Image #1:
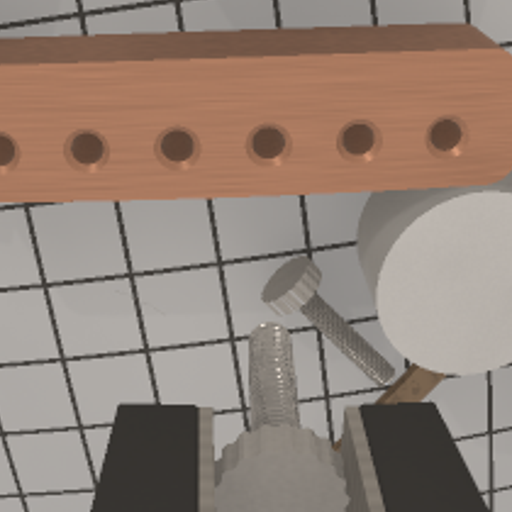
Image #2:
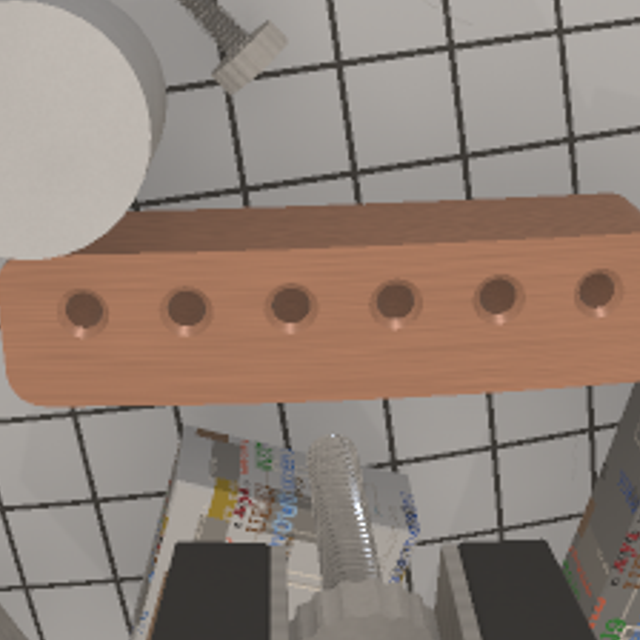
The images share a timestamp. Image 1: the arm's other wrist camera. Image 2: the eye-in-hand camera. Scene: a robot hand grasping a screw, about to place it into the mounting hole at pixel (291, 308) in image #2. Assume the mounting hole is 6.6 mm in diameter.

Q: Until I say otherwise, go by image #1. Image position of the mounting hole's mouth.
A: (268, 145)
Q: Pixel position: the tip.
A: (269, 339)
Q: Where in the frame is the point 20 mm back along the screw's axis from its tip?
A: (274, 415)
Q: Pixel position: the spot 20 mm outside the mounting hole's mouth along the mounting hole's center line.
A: (276, 181)
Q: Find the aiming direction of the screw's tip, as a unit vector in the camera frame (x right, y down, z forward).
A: [0.03, -0.17, 0.99]
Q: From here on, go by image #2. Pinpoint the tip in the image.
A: (331, 454)
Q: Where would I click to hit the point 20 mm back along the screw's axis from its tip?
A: (347, 555)
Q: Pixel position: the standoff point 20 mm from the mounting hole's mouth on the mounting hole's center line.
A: (293, 356)
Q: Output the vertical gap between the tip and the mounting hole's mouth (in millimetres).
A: 63.6
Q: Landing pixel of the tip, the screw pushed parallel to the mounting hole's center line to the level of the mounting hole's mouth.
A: (313, 271)
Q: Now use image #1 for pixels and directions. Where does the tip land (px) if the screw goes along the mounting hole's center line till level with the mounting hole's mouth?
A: (249, 177)
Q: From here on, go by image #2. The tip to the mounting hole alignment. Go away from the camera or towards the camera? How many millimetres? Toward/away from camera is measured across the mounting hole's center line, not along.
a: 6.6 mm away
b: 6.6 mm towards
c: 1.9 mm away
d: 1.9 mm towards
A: a
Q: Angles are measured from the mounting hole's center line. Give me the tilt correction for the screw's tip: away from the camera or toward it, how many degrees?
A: Away from the camera, 3°
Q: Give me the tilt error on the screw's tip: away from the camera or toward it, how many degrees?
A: Toward the camera, 3°
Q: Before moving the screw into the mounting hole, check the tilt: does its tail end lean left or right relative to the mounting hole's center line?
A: Right
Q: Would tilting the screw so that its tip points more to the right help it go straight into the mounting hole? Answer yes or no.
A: yes
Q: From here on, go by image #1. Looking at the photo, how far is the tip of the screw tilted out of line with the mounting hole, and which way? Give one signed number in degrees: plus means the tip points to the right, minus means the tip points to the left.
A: 2°
